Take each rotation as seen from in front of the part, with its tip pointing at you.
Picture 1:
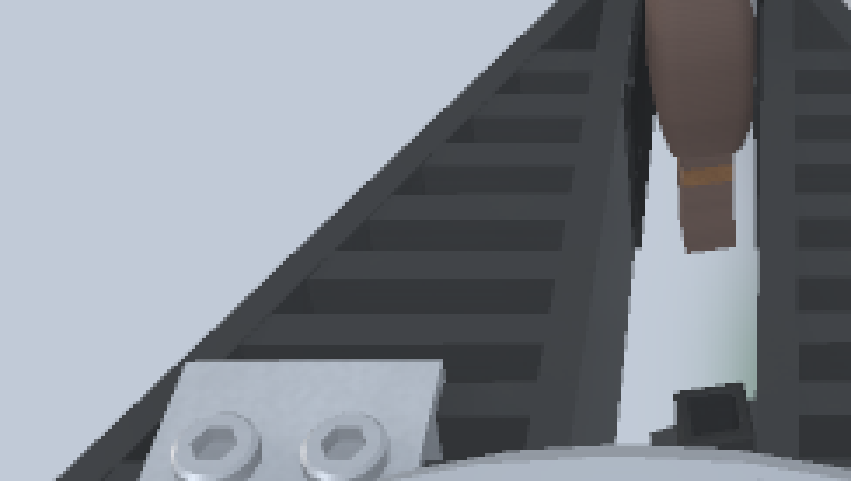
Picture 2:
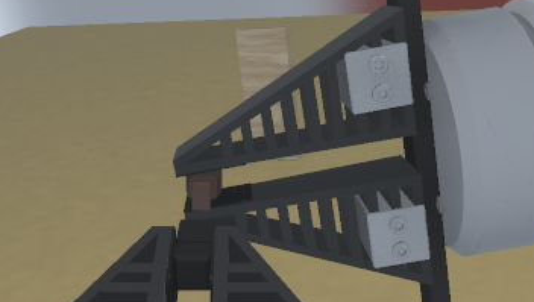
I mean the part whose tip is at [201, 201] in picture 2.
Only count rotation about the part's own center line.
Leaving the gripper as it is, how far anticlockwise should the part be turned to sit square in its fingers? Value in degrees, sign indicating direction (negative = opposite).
11

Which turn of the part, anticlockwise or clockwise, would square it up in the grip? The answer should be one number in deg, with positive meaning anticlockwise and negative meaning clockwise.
11
